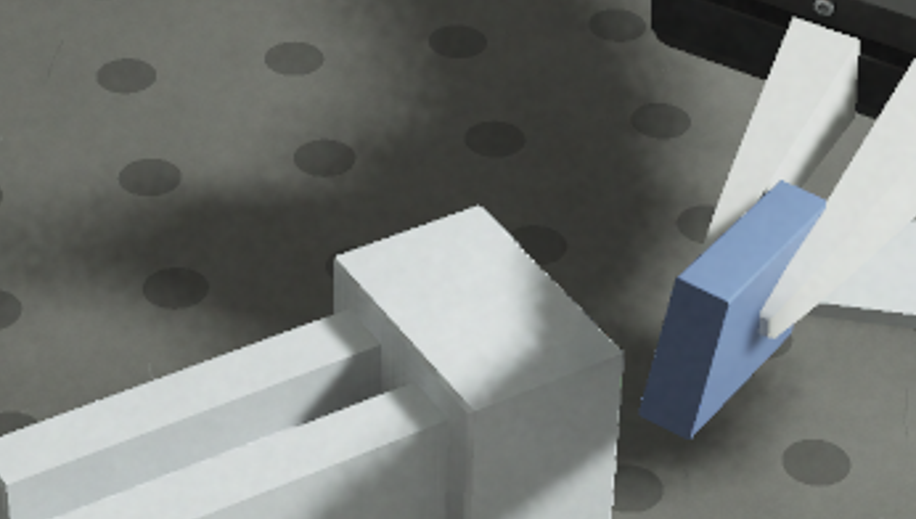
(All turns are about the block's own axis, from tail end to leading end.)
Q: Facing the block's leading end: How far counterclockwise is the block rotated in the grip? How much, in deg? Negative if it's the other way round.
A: -5.5
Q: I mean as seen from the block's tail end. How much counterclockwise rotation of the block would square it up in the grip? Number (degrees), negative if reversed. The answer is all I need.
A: -5.5
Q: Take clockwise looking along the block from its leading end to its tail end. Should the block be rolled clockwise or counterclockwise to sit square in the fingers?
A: counterclockwise
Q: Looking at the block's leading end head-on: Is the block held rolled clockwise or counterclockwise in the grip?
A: clockwise
